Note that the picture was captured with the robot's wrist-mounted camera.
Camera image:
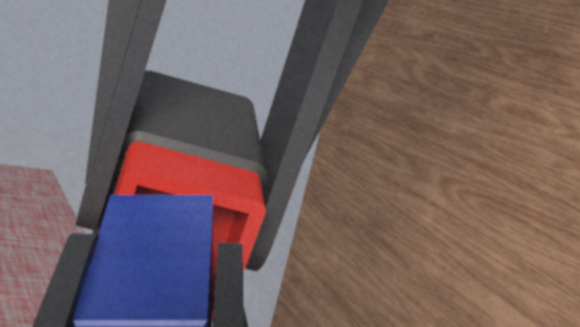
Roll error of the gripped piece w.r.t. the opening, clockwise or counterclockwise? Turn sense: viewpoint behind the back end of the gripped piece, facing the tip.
counterclockwise
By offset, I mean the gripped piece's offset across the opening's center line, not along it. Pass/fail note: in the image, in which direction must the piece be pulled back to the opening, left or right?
Right
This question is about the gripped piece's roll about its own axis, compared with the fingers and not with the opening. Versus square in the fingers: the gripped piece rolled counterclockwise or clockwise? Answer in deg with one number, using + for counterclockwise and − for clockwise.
4
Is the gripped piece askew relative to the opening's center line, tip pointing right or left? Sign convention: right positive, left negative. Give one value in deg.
3
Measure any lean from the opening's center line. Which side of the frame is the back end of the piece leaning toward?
Left
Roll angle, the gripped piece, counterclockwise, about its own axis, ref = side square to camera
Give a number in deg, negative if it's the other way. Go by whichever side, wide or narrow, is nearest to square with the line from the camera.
9
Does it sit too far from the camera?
No.
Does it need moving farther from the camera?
Yes.
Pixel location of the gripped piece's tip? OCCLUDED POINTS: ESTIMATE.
(163, 238)
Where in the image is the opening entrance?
(177, 248)
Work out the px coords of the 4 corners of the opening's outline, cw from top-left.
(136, 184), (249, 213), (215, 309), (105, 283)
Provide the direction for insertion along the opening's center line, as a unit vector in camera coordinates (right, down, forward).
[-0.05, -0.28, 0.96]
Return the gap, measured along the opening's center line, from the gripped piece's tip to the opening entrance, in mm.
3.6 mm
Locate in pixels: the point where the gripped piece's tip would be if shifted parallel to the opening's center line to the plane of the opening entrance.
(163, 227)
